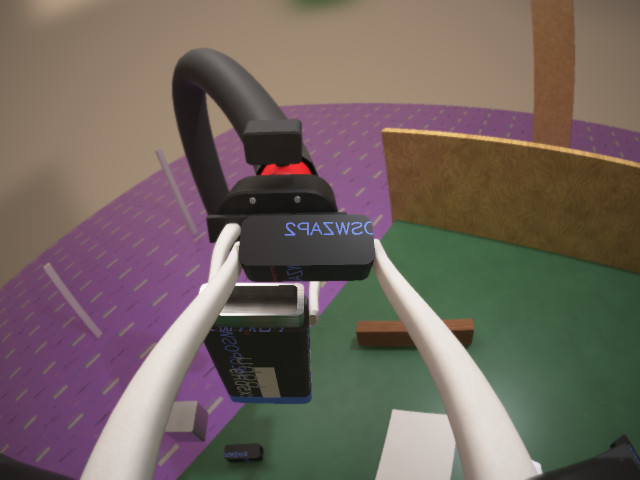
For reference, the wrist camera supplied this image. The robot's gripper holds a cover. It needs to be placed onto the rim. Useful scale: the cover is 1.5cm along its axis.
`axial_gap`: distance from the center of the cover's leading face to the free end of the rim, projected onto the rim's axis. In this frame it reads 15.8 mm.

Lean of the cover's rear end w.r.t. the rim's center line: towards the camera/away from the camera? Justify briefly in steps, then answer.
Leading end at (307, 257)
10 mm back along its center line: (306, 245)
If it were straight, that would be at (306, 238)
The difference has a component of 5.7 px towards the camera
At about 1.67 px/mm, that's 5.7 / 1.67 = 3.4 mm
Its rear end leans asin(3.4 / 10) = 20° that way, so its leading end points away from the camera
=> towards
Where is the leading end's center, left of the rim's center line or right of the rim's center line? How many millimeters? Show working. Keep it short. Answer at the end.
Leading end at (307, 257), rim at (249, 299)
Gap along the axis ≈ 15.8 mm
Pushed straight on, it lands at (308, 283)
Its miss has a component of 60.4 px right
Scale that way ≈ 2.31 px/mm
Offset = 60.4 / 2.31 = 26.1 mm
=> right, 26.1 mm
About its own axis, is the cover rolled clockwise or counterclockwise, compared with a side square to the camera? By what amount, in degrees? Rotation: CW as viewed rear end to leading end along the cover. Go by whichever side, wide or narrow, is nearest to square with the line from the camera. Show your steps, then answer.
Across its leading end, its midline runs from (246, 258) to (368, 256)
Square to the camera, that would run from (246, 260) to (368, 254)
So it's rolled about 2° clockwise
=> clockwise, 2°
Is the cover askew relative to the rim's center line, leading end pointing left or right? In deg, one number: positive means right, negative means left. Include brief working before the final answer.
Leading end at (307, 257)
10 mm back along its center line: (306, 245)
If it were straight, that would be at (306, 238)
The difference has a component of 1.3 px left
At about 2.57 px/mm, that's 1.3 / 2.57 = 0.5 mm
Its rear end leans asin(0.5 / 10) = 3° that way, so its leading end points right
=> 3
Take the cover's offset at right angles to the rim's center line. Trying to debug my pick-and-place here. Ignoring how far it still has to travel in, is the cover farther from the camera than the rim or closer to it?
Farther
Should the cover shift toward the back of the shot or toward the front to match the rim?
Toward the front
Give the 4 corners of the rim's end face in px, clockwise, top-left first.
(201, 283), (304, 283), (303, 315), (193, 314)
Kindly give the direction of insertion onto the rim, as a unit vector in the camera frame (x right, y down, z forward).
[0.00, 0.77, 0.64]
